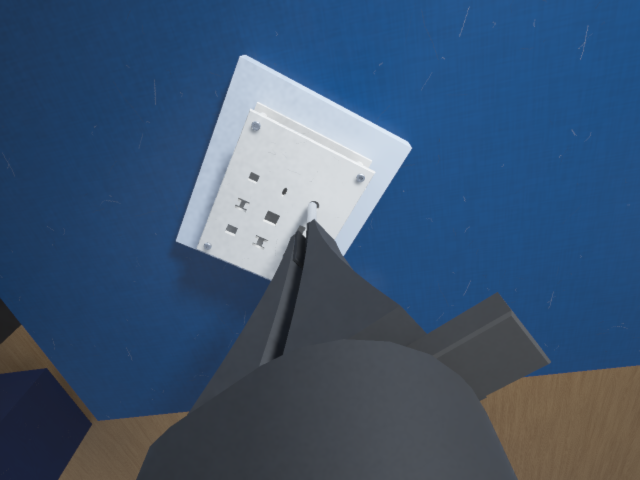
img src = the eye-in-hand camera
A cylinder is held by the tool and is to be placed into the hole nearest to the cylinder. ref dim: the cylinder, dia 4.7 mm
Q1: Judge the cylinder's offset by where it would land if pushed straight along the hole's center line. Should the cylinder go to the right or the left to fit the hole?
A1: It should go to the right.

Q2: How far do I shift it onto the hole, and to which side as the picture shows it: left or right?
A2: 0.9 mm to the right

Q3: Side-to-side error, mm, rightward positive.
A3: -0.9 mm
